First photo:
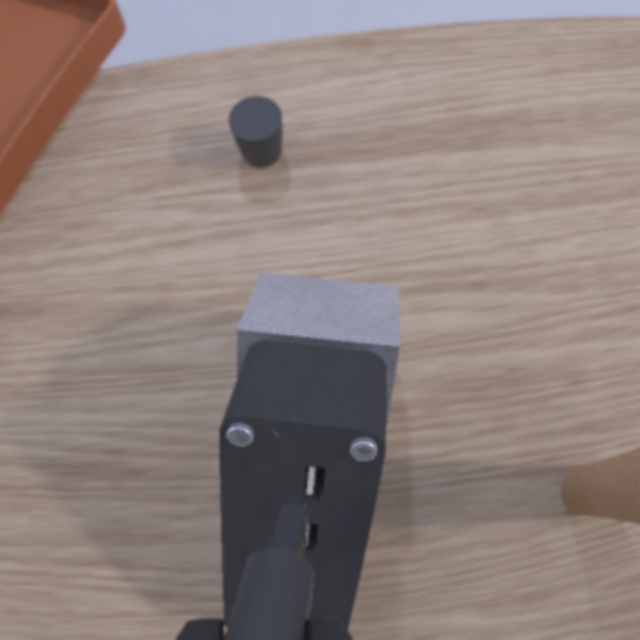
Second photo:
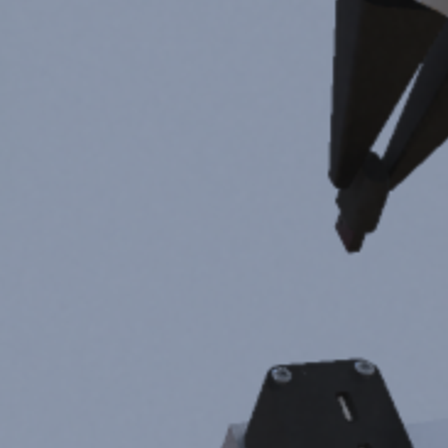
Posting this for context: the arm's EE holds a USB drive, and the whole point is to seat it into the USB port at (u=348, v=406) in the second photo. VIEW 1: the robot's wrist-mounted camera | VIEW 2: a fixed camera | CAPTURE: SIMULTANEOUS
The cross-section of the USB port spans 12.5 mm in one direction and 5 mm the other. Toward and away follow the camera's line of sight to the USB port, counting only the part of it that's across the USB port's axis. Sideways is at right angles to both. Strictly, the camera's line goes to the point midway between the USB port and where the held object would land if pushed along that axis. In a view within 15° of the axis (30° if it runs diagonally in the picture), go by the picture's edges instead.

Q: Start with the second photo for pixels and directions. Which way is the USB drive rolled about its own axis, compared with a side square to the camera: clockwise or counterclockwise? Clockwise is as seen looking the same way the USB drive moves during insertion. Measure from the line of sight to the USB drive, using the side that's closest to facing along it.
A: counterclockwise
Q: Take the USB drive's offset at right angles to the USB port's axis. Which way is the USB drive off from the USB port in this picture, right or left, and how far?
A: Left, 20 mm
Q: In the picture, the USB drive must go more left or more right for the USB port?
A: More right
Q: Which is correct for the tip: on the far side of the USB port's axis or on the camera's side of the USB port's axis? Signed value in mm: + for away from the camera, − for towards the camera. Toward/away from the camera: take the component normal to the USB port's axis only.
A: 27
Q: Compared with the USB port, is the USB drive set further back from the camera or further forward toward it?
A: Further back
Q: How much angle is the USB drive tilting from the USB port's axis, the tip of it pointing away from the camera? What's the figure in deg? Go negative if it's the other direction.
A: 1
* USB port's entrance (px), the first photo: (314, 483)
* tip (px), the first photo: (293, 527)
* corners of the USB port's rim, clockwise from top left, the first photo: (305, 465), (326, 467), (321, 501), (302, 499)
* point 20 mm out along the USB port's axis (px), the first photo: (304, 542)
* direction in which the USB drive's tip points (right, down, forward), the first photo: [0.20, -0.41, 0.89]
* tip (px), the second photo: (347, 239)
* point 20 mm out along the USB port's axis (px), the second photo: (364, 368)
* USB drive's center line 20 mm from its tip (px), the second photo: (361, 196)
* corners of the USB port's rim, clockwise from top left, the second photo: (334, 392), (348, 391), (361, 421), (347, 422)
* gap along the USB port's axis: 45 mm
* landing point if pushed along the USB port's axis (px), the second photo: (312, 329)
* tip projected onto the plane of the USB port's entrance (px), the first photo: (319, 376)
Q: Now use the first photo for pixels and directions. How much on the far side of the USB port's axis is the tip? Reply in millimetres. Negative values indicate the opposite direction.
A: -34
